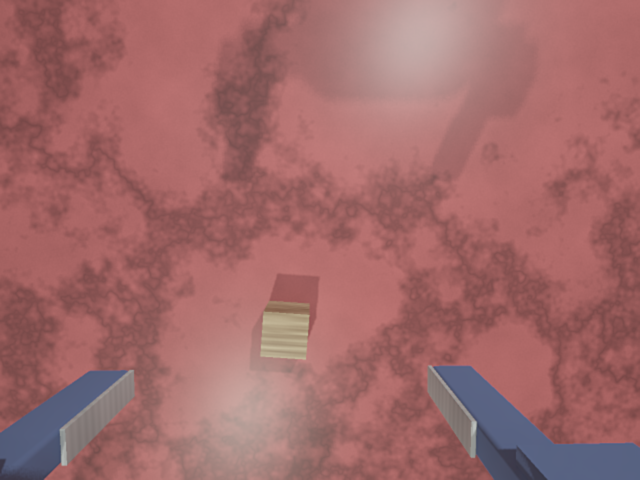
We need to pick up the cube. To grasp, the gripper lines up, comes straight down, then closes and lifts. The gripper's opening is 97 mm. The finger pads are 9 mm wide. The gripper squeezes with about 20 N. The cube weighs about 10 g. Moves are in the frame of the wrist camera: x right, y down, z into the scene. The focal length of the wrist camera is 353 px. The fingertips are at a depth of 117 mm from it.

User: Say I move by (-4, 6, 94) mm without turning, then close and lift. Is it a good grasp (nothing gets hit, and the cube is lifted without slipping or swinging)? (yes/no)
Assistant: yes

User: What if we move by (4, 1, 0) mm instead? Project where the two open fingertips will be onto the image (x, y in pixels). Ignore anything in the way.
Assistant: (147, 387) and (439, 382)

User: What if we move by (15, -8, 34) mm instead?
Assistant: (212, 330) and (438, 327)

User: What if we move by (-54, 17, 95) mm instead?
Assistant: (128, 346) and (290, 344)

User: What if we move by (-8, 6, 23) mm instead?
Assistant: (146, 374) and (390, 371)

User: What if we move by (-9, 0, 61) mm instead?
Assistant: (180, 333) and (372, 331)

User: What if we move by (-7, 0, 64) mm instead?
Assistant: (186, 331) and (374, 329)
